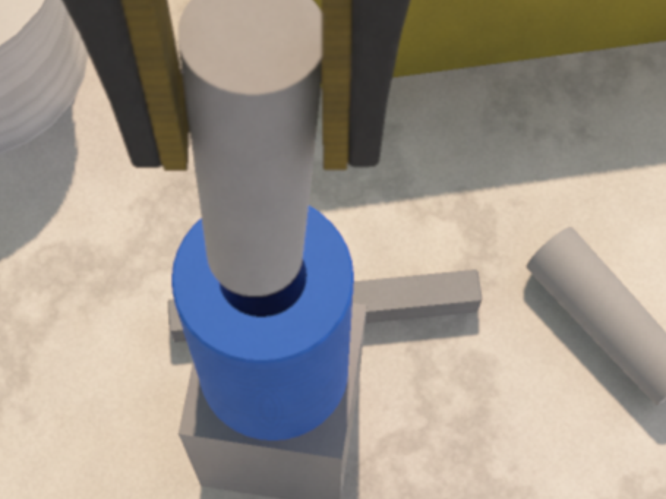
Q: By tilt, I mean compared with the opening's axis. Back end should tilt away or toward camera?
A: toward
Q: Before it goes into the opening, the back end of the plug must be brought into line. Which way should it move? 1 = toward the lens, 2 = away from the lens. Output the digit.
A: 1
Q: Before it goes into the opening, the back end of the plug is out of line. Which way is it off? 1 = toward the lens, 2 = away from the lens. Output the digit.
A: 2
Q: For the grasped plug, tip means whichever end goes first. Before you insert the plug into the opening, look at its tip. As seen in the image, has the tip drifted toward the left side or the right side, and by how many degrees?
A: The left side, 3.3 degrees
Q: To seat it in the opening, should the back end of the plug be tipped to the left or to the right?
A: left
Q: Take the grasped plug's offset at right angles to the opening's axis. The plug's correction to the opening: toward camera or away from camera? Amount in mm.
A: Away from camera, 9.8 mm.
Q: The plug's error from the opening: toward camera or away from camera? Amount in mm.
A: Toward camera, 9.8 mm.
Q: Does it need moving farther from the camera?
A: Yes.
